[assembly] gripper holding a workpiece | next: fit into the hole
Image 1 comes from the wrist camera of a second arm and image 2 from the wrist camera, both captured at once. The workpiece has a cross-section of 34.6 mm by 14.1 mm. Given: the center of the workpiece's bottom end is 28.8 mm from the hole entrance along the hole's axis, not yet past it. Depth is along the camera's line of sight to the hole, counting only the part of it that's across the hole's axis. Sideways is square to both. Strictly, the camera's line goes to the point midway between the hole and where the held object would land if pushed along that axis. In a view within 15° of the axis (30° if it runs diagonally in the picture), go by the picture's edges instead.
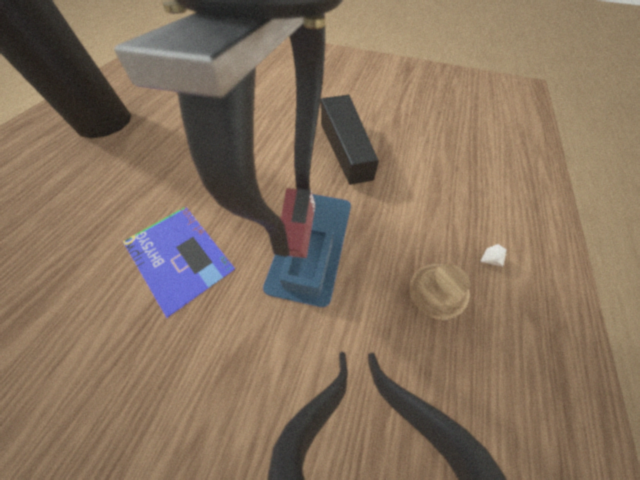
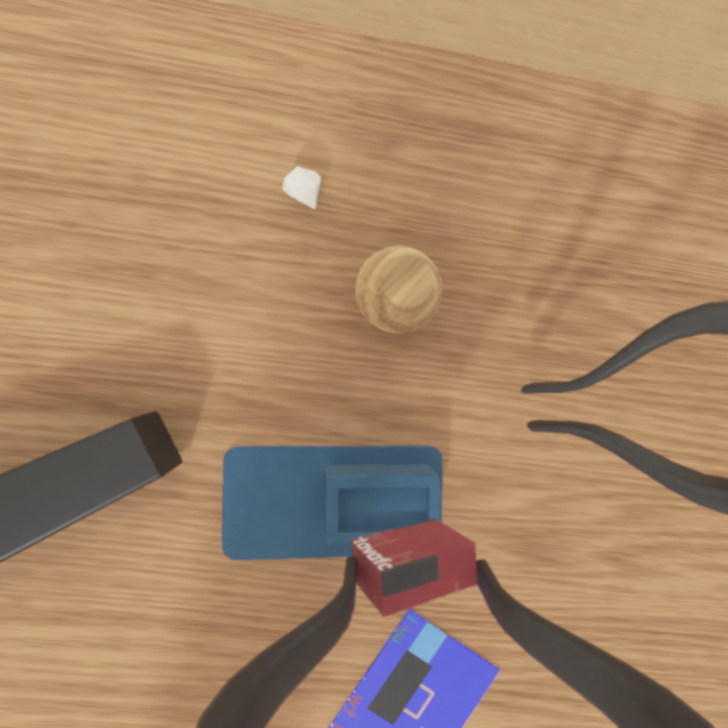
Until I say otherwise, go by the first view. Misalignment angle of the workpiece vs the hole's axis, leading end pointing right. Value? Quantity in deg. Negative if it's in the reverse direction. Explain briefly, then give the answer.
Leading end at [300, 230]
20 mm back along its center line: [294, 221]
If it were straight, that would be at [297, 210]
The difference has a component of 4.0 px left
At about 1.8 px/mm, that's 4.0 / 1.8 = 2.2 mm
Its rear end leans asin(2.2 / 20) = 6° that way, so its leading end points right
So: 6
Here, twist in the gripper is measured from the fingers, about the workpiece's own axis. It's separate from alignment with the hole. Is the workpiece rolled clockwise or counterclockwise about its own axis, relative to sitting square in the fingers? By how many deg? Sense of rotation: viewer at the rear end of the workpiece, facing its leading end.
4 degrees counterclockwise
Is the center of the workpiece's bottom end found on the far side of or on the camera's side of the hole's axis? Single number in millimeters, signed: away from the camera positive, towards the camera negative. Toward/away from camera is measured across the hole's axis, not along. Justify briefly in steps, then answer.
The first view: leading end at [300, 230], hole at [307, 252]
The second view: leading end at [395, 546], hole at [384, 509]
Let g be the gap along the axis, d the offset away from the first view's camera, and s the offset to the right in the first view
s ≈ -3.1 mm
In the first view it looks 14.6 mm out along the axis: 0.47 g + 0.88 d + 0.02 s = 14.6
In the second view it looks -1.3 mm across the axis (right is positive): -1.0 d + 0.02 s = -1.3
Solving: g = 28.9 mm, d = 1.2 mm
So: 1.2
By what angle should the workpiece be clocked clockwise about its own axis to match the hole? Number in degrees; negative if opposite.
4
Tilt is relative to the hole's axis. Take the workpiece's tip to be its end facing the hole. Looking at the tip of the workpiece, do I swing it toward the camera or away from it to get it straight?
Toward
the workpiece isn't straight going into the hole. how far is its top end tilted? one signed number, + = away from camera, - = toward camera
-18°
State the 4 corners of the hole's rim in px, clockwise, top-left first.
[302, 228], [326, 232], [313, 280], [287, 274]
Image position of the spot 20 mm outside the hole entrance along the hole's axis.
[306, 238]
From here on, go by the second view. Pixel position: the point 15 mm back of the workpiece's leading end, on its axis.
[416, 565]
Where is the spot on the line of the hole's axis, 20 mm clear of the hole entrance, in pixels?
[391, 528]
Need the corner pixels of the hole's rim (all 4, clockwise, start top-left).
[338, 488], [429, 487], [428, 530], [337, 532]
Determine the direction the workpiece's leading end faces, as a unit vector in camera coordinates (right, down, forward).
[-0.41, 0.00, 0.91]
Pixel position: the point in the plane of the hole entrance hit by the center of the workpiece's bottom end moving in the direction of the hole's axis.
[384, 517]
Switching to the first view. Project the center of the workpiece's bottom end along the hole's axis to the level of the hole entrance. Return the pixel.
[303, 251]
